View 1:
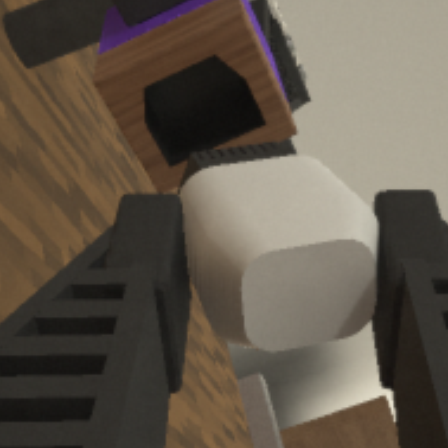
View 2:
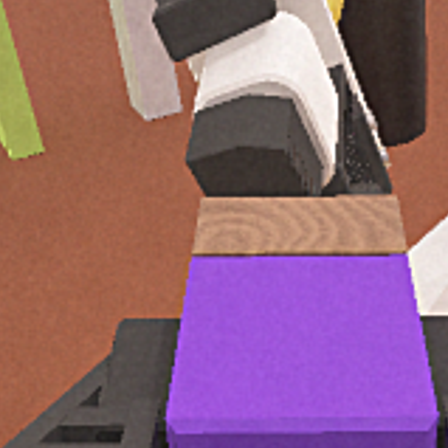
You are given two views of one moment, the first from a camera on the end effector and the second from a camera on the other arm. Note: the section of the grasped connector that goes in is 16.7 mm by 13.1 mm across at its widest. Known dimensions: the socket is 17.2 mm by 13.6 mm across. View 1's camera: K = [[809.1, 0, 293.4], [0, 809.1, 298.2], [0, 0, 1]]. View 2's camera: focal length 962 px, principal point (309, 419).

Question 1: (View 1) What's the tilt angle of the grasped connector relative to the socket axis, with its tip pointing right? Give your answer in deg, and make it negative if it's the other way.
-10
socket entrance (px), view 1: (199, 109)
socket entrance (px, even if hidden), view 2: (300, 293)
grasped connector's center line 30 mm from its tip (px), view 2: (275, 73)
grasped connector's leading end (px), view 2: (257, 198)
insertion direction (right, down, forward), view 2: [0.01, 0.63, -0.77]
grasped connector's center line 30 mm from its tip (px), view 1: (299, 281)
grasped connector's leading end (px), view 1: (237, 192)
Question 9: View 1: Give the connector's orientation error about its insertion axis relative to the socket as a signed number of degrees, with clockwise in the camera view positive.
21°
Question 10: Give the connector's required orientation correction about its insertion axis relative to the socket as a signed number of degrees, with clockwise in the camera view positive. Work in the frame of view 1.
-21°
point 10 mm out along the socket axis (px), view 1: (201, 136)
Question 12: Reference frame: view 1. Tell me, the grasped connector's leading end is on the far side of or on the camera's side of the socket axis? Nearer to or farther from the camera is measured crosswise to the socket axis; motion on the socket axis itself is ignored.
far side
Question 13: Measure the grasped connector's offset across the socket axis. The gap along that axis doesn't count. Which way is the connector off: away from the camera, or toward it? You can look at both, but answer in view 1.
away
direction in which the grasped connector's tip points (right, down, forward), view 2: [-0.06, 0.77, -0.63]
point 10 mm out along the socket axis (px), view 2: (299, 250)
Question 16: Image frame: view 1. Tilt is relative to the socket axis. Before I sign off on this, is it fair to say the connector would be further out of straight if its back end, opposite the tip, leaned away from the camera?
No
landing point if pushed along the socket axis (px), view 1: (227, 133)
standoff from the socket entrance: 20.0 mm
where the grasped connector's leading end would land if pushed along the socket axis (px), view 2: (252, 276)
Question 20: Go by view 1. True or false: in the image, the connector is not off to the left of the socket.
True
